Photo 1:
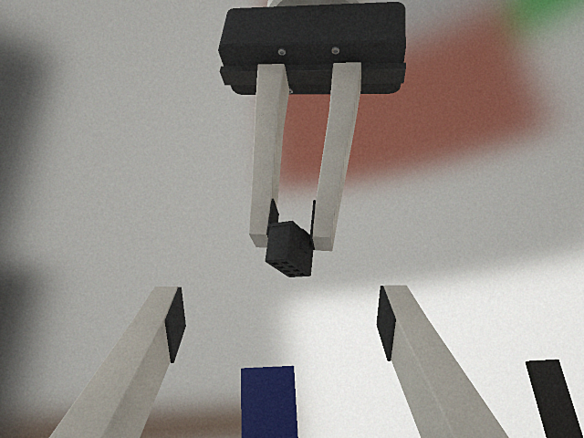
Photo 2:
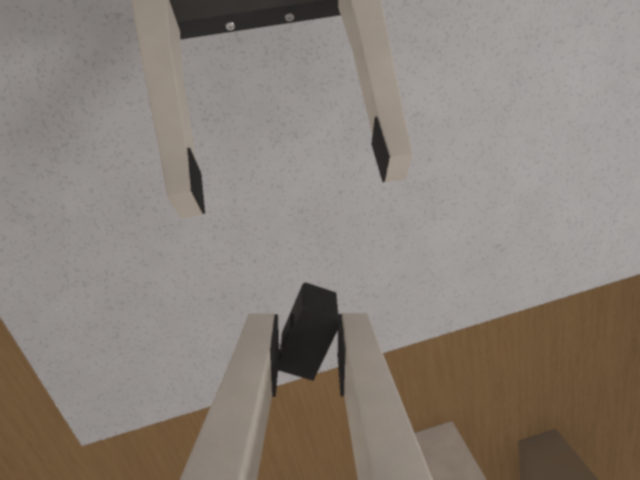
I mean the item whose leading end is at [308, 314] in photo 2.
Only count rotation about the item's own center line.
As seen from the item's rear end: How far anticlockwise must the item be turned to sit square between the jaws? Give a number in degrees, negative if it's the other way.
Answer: 21
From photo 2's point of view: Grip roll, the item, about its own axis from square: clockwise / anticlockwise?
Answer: Clockwise
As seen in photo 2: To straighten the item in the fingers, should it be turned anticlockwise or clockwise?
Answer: Anticlockwise
